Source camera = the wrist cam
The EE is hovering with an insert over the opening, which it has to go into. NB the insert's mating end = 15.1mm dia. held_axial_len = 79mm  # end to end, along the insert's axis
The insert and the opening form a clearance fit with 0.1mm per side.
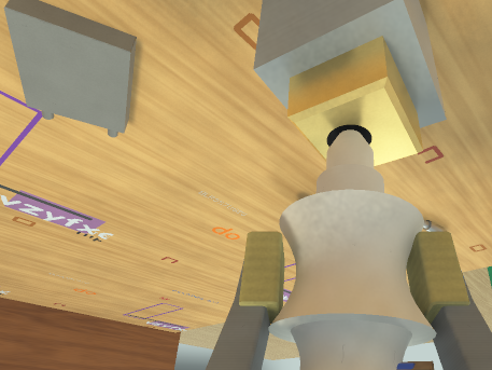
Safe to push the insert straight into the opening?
Not yet. Shift the insert 2.5 mm away from the camera. Then slide it straight in.
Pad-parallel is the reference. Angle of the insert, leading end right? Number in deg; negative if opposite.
2.8
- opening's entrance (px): (349, 140)
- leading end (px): (349, 138)
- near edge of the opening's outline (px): (348, 124)
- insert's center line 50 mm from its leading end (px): (350, 283)
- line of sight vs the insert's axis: 49.6°
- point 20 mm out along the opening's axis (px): (351, 189)
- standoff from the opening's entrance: 1.3 mm
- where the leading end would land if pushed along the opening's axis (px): (349, 135)
